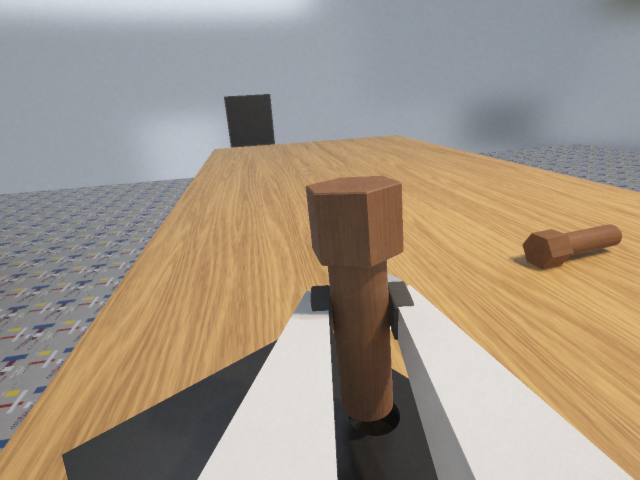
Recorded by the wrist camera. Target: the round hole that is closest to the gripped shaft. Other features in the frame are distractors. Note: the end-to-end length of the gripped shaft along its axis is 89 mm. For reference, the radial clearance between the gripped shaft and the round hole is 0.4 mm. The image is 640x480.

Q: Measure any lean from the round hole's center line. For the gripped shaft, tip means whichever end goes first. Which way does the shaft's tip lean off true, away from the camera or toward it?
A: Toward
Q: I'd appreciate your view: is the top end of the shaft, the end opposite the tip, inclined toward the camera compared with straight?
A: No
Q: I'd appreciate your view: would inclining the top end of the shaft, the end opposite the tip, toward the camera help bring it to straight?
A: Yes
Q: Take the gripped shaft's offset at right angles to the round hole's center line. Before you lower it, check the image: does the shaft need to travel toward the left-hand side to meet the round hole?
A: No
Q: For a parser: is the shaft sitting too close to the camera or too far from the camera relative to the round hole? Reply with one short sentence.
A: It is too close to the camera.
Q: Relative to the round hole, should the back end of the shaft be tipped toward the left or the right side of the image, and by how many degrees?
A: Toward the right side, 2.7 degrees
